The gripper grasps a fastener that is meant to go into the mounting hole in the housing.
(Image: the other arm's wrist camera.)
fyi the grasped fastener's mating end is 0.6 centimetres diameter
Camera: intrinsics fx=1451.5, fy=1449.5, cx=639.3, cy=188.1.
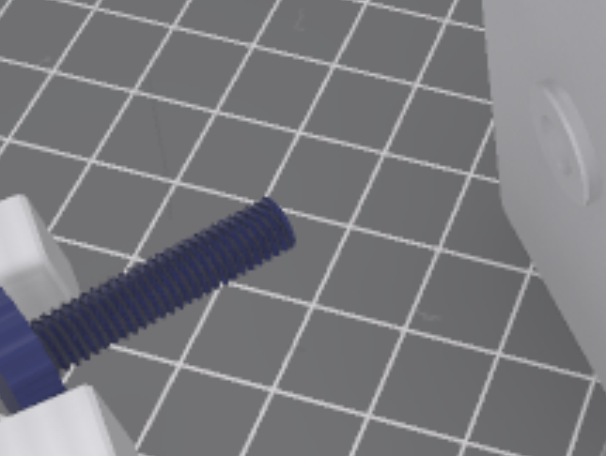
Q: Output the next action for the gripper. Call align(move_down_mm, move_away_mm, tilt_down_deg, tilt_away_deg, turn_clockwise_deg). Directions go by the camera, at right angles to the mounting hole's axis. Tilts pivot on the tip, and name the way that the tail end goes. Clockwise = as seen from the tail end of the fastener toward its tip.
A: align(3.2, -2.6, -7, 13, 0)
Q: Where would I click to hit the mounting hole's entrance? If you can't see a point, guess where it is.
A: [556, 145]
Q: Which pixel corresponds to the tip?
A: [280, 221]
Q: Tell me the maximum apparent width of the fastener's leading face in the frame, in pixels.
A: 58
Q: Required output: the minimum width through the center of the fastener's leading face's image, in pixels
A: 17
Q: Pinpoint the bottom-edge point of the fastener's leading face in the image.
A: [294, 247]
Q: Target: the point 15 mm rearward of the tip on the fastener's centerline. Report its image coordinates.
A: [142, 295]
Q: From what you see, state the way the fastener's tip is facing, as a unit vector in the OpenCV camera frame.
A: [0.75, -0.45, 0.48]
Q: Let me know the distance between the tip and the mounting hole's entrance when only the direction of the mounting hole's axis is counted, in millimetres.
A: 28.4
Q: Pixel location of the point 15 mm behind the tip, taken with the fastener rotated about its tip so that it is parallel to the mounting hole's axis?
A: [131, 280]
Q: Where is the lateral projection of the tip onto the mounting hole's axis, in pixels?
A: [293, 251]
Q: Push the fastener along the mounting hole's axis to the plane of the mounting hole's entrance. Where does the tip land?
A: [539, 119]
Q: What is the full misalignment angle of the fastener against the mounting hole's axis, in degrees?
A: 15
